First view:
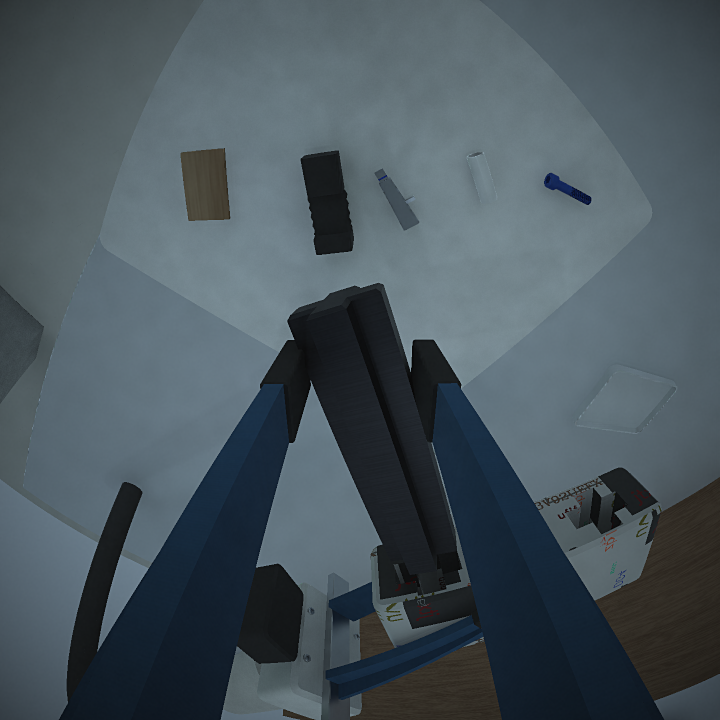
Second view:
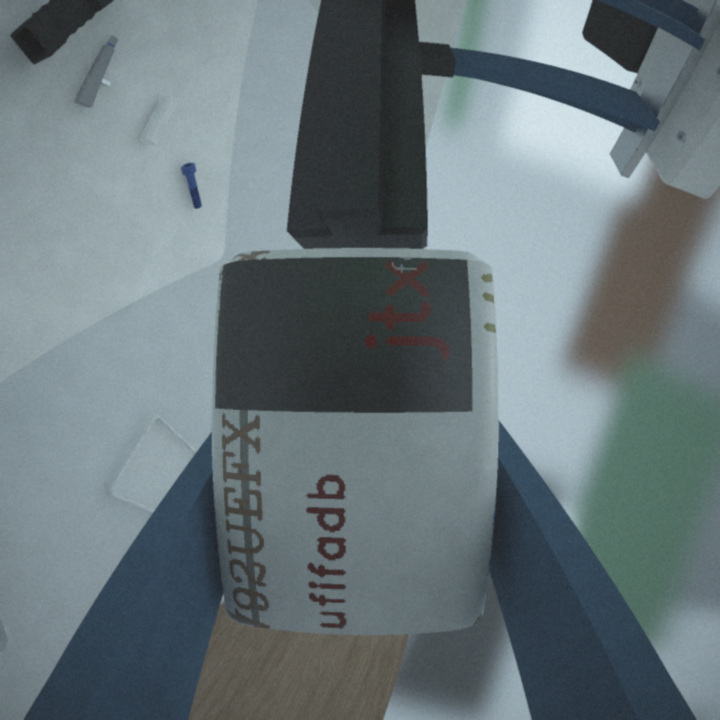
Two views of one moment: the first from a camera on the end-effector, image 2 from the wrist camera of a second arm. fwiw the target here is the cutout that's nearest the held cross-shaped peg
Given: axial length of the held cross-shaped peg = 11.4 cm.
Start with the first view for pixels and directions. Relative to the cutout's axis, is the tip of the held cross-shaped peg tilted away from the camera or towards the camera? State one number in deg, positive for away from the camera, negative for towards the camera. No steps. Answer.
2
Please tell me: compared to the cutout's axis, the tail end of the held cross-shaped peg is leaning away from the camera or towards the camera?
towards
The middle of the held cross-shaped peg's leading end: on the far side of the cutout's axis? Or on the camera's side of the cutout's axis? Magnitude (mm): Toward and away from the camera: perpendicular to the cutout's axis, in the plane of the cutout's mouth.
far side, 2.2 mm
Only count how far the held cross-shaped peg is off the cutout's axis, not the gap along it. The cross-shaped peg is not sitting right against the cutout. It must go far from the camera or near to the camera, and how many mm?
Near to the camera, by 2.2 mm.
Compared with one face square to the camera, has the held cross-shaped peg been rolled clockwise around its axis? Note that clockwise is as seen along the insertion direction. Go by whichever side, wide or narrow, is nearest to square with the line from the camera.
yes
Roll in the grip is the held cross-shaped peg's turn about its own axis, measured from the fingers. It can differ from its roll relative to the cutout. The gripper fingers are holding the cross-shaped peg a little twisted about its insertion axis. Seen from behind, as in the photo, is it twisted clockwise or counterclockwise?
Clockwise
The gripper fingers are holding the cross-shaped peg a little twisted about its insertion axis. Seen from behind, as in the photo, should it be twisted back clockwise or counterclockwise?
Counterclockwise
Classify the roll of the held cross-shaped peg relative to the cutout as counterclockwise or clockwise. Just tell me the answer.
clockwise
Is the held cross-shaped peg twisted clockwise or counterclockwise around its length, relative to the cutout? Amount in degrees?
clockwise, 9°
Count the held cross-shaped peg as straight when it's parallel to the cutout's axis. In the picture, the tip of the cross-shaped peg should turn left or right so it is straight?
left
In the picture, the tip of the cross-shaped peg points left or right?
right
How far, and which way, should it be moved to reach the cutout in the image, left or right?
0.8 mm left
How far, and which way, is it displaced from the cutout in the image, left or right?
0.8 mm right
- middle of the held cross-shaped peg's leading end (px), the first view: (424, 548)
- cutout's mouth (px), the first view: (427, 567)
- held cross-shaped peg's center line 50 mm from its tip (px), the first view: (394, 466)
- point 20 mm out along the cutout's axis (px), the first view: (419, 540)
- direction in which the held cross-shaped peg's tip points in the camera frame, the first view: [0.32, 0.90, 0.32]
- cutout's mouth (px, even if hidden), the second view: (369, 292)
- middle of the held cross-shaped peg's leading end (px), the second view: (359, 242)
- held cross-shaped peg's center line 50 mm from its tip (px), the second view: (366, 77)
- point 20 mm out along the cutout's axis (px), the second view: (369, 207)
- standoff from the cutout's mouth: 11.5 mm
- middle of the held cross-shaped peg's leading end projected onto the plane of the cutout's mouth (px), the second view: (359, 293)
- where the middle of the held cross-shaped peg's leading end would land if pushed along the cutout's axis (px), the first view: (428, 563)
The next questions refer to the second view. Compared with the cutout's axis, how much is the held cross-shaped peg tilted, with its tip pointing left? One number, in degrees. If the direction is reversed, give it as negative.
2
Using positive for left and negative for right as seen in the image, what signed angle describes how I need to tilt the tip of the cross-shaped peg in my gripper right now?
-2°
